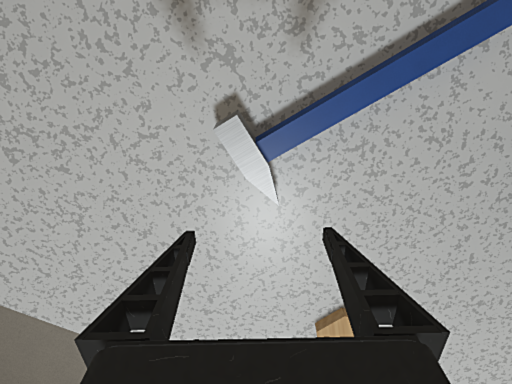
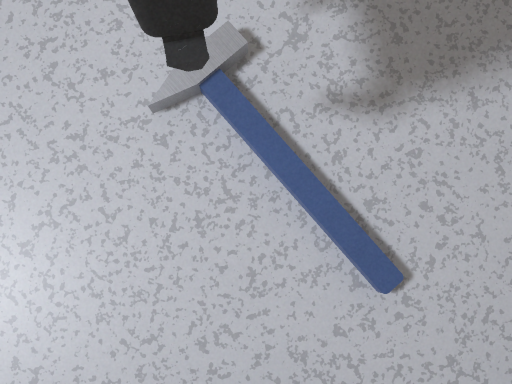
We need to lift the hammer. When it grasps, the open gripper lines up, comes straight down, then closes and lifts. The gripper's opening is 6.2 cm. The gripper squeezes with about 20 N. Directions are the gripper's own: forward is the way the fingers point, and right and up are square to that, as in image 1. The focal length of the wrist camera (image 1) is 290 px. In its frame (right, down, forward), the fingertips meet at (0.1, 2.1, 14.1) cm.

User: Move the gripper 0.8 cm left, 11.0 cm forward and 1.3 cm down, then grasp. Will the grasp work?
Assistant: Yes

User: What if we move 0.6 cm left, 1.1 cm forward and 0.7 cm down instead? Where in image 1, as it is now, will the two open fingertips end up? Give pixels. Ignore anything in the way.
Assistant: (189, 236) and (305, 233)

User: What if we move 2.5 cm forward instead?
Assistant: (203, 210) and (313, 208)

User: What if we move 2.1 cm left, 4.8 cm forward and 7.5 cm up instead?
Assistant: (154, 64) and (273, 61)

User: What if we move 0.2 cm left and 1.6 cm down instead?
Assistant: (195, 262) and (316, 259)

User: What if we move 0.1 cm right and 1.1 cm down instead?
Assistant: (200, 254) and (323, 251)

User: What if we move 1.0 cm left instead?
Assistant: (175, 237) and (302, 234)
